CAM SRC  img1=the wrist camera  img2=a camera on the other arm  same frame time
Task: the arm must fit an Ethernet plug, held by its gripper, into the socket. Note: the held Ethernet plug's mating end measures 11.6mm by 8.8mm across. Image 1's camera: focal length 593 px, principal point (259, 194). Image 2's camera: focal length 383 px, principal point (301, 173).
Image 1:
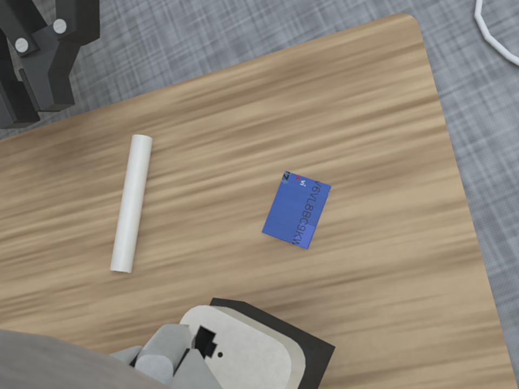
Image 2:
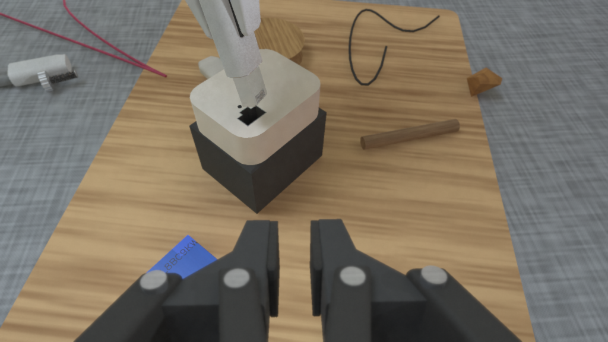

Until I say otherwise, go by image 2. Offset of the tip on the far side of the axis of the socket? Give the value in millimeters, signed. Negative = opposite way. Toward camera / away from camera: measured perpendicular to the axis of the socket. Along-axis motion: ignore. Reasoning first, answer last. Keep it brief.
Image 2: tip at (255, 100), socket at (251, 115)
Image 1: tip at (179, 340), socket at (201, 344)
Let g be the gap along the axis, d the offset away from image 2's camera, and s the offset to the right in image 2
s ≈ 2.3 mm
In image 2 it looks 6.4 mm out along the axis: 0.71 g + 0.7 d - 0.01 s = 6.4
In image 1 it looks -1.8 mm across the axis (down is positive): 0.93 d + 0.36 s = -1.8
Solving: g = 11.8 mm, d = -2.8 mm
Answer: -2.8
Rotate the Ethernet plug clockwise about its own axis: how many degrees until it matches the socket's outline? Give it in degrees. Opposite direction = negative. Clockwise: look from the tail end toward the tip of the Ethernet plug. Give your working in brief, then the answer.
Across its tip, its midline runs from (247, 100) to (263, 100)
Matched to the socket, that would run from (249, 99) to (261, 102)
So it's rolled about 20° counterclockwise
Answer: +20
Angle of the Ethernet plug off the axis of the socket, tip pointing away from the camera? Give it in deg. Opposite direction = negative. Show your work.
If it were straight, the Ethernet plug would be seen about 47° from end-on
It's seen about 66° from end-on
Its tail end leans 66 - 47 = 19° farther from the camera, so its tip points closer to the camera
Answer: -19
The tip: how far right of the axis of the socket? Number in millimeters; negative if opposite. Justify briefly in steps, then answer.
Tip at (255, 100), socket at (251, 115)
Gap along the axis ≈ 11.8 mm
Pushed straight in, it lands at (257, 119)
Its miss has a component of 4.9 px right
Scale that way ≈ 2.13 px/mm
Offset = 4.9 / 2.13 = 2.3 mm
Answer: +2.3
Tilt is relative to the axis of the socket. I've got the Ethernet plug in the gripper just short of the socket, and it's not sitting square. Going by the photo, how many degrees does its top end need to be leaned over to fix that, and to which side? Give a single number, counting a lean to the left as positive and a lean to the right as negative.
-11°
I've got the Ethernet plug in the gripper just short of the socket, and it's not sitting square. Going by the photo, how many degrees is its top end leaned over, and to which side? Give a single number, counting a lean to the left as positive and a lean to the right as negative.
11°
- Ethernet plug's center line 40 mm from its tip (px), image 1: (160, 371)
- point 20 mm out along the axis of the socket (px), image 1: (177, 345)
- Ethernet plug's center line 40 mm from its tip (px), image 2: (225, 8)
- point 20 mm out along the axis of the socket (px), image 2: (248, 82)
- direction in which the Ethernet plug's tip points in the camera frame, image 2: [0.22, 0.78, 0.59]
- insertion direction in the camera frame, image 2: [-0.02, 0.59, 0.81]
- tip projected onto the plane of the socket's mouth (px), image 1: (193, 339)
